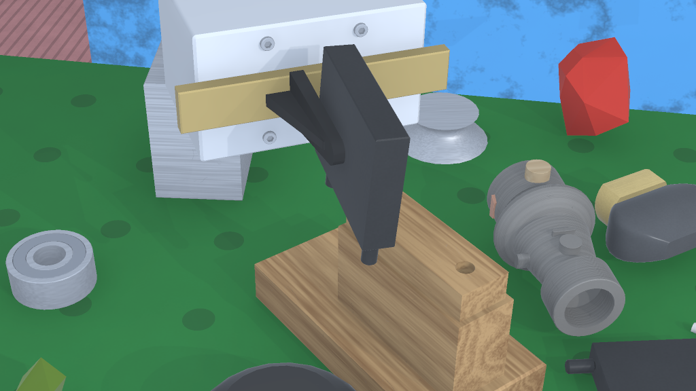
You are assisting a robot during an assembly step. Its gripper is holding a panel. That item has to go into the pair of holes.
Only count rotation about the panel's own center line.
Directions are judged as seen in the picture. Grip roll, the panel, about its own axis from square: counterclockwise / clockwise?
clockwise
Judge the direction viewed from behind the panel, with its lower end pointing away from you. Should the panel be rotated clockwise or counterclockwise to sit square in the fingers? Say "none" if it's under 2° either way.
counterclockwise
